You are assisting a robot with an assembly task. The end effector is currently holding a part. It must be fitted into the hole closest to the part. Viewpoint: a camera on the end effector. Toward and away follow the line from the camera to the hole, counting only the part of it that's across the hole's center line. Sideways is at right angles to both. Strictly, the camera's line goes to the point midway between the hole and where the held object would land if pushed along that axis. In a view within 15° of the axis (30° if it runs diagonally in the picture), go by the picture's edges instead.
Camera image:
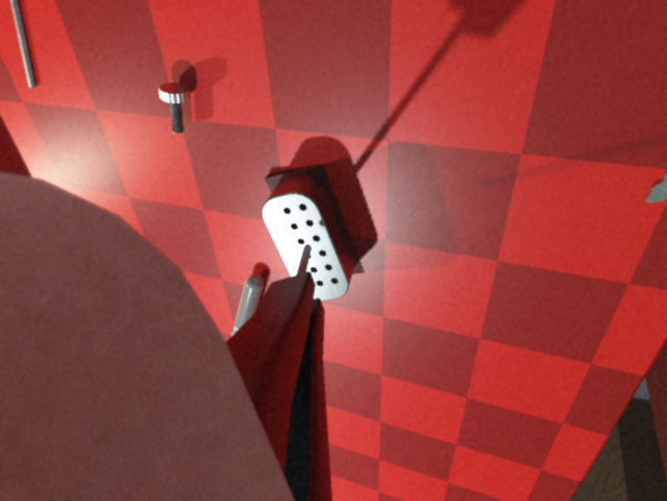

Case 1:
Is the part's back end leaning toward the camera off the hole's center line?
yes

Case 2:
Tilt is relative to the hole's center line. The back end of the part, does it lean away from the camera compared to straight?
No

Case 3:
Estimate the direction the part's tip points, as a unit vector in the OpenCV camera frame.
[0.02, -0.29, 0.96]

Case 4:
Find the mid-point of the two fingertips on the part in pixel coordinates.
[297, 298]

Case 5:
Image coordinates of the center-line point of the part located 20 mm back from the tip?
[304, 260]

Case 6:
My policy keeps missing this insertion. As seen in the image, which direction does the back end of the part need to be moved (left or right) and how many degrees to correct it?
Left, 2.9 degrees

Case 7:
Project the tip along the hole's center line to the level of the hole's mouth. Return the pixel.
[312, 237]

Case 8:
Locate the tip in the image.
[307, 247]

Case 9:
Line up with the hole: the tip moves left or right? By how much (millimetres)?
2.1 mm right

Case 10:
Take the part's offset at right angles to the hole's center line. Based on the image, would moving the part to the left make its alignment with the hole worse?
Yes

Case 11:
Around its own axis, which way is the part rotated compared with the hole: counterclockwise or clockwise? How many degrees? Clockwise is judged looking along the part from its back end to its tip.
Can't tell exactly from this view: probably between 33.0° clockwise and 5.0° counterclockwise. A closer look or another angle would help.

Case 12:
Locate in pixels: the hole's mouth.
[316, 238]

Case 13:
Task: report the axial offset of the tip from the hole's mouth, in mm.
8.7
